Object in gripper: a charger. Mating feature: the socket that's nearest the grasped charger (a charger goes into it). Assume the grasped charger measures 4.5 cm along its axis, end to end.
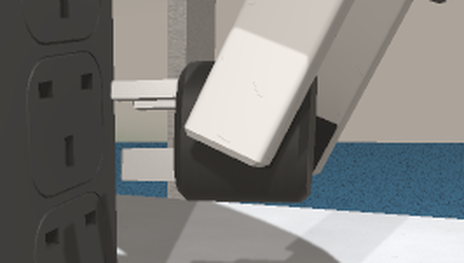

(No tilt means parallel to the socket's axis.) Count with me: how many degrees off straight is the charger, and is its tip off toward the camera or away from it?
11 degrees, toward the camera.
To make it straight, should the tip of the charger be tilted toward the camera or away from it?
The tip should be tilted 11° away from the camera.
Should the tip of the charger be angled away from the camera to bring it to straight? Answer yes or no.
yes
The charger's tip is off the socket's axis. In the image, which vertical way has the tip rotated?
Down
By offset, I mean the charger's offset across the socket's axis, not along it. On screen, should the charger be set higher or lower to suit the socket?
higher
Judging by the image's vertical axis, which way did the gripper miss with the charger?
Down
